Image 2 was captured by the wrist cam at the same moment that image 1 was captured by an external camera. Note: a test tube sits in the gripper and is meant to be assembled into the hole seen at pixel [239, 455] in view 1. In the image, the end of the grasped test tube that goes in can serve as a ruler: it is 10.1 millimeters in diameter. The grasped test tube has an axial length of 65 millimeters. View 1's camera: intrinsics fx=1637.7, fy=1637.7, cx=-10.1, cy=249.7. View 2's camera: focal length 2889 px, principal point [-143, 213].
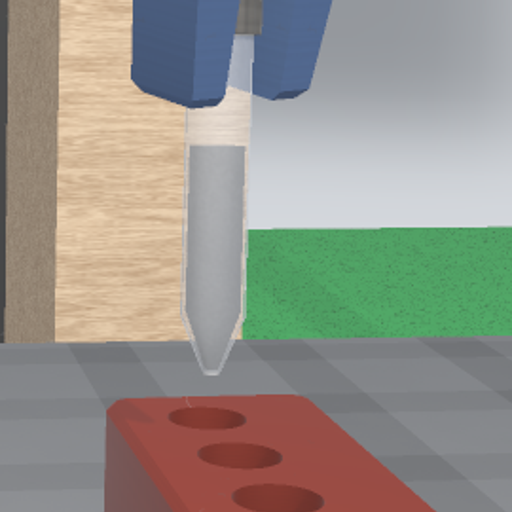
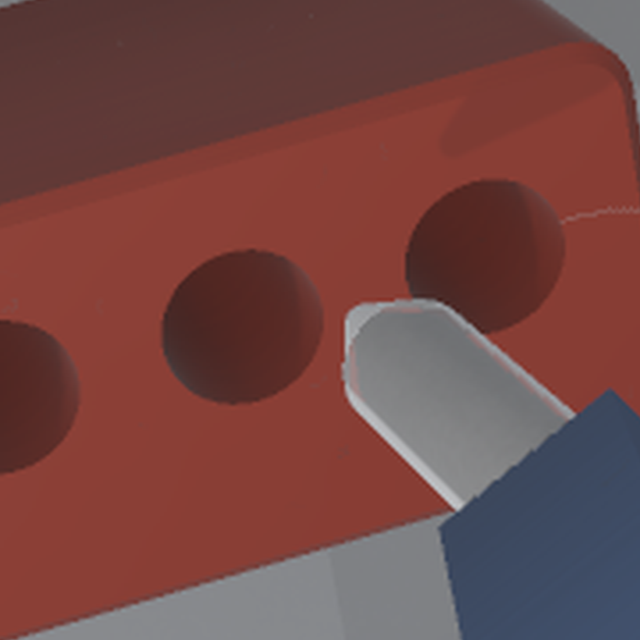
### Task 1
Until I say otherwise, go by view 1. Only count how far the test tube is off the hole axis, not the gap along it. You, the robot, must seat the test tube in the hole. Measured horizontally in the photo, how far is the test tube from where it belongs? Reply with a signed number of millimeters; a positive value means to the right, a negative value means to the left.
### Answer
-4.9 mm

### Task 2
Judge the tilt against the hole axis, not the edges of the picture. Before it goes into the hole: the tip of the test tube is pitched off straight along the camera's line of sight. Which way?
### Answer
Toward the lens

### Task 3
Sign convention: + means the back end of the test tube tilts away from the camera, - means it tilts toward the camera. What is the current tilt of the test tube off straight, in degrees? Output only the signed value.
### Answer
+5

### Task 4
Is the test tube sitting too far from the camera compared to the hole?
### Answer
Yes

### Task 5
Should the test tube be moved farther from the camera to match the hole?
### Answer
No
